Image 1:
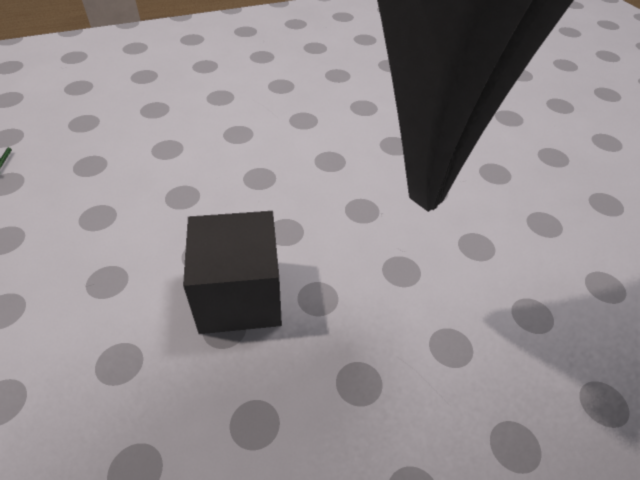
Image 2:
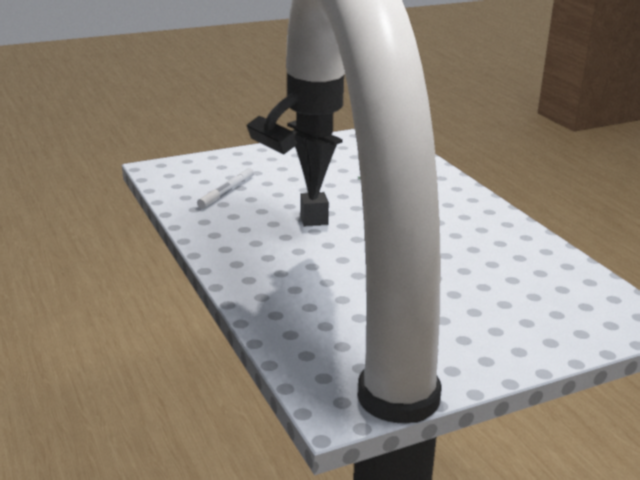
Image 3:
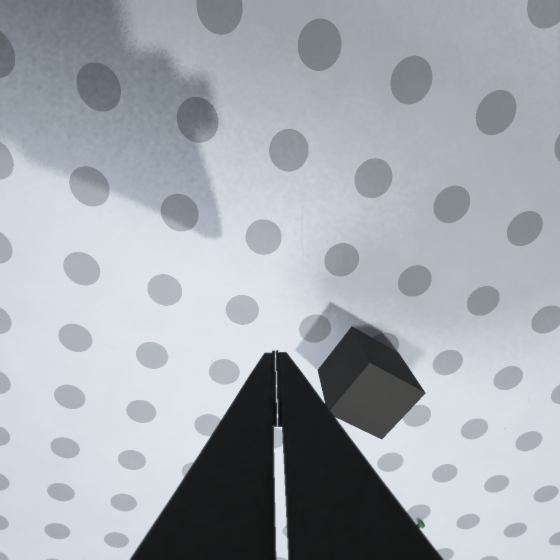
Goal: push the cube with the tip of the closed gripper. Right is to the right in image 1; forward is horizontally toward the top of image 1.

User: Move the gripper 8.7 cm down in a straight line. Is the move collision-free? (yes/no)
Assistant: no
